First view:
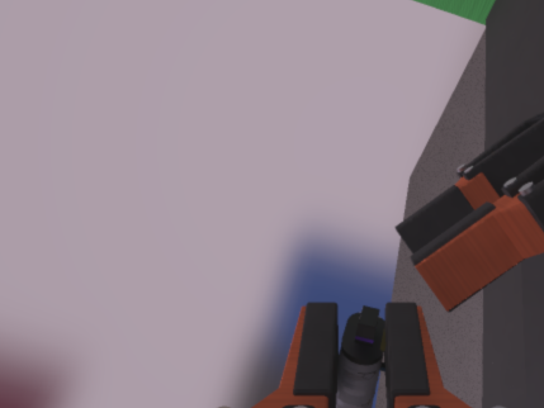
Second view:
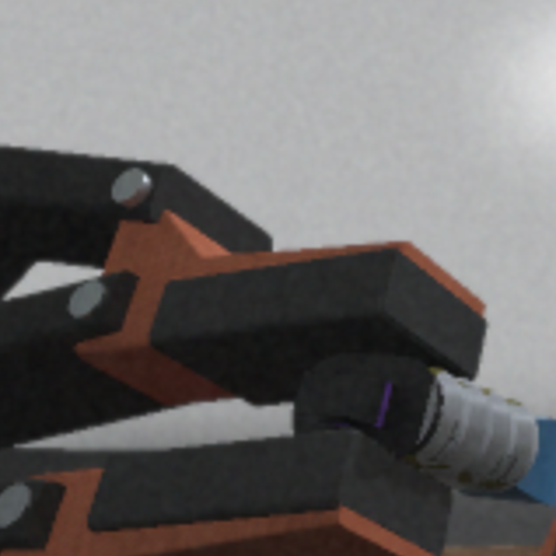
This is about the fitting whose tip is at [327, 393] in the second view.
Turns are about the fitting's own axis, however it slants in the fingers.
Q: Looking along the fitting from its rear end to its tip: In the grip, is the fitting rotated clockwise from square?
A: No

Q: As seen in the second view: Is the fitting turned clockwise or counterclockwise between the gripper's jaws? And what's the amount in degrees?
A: Clockwise, 9°

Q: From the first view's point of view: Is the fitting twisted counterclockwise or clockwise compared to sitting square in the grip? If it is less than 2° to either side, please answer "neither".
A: Clockwise
